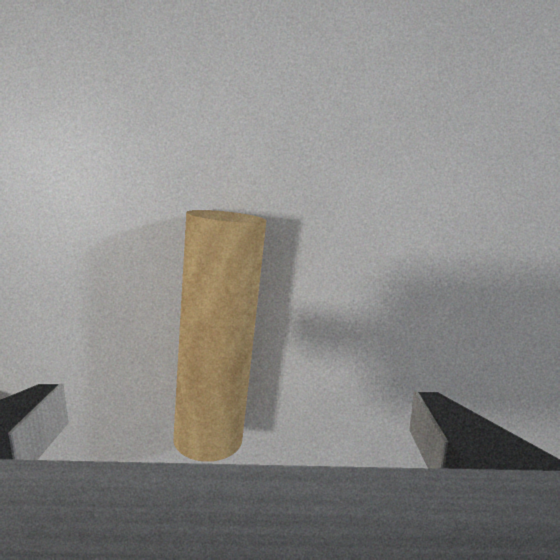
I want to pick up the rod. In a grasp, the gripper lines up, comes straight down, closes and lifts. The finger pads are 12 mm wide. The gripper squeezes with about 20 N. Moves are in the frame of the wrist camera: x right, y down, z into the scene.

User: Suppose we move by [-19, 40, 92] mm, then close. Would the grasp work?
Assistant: Yes.

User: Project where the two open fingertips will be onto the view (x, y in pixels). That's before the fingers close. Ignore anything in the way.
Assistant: [127, 427] and [309, 431]

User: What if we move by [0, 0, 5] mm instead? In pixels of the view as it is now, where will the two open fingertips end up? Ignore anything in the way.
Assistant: [77, 397] and [404, 403]

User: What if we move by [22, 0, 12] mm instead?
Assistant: [166, 390] and [476, 397]
